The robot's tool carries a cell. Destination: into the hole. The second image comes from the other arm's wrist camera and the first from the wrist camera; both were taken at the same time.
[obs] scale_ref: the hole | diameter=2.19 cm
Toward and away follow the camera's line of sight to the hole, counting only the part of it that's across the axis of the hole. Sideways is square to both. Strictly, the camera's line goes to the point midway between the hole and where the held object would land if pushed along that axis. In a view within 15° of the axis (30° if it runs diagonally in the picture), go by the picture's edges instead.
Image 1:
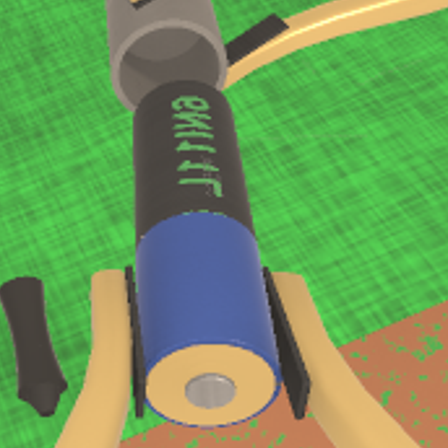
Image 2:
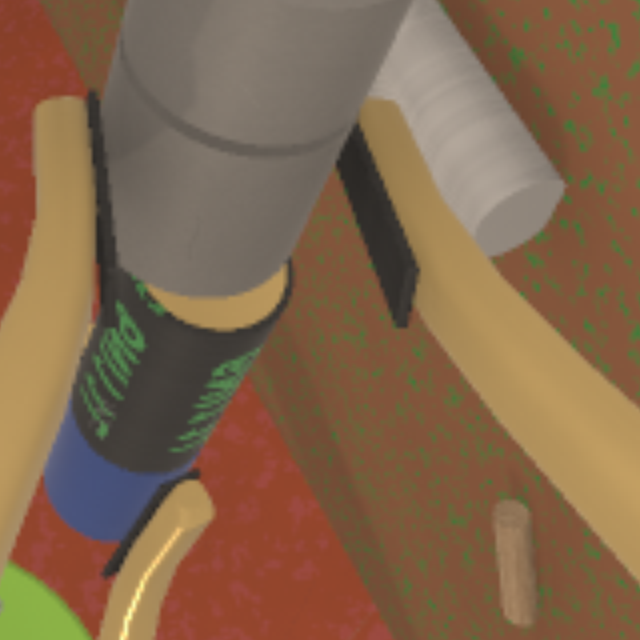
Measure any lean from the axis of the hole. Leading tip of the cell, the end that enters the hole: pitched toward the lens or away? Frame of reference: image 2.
Toward the lens
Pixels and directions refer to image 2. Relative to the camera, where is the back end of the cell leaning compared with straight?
Away from the camera
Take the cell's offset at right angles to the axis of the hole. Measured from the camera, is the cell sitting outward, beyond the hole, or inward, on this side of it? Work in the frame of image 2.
Outward
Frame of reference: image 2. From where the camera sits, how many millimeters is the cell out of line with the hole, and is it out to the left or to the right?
5 mm, to the right
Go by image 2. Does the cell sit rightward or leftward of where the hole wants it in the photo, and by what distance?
Rightward, 5 mm
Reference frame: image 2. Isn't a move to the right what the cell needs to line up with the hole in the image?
No
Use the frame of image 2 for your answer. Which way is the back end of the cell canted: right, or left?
It's canted left.
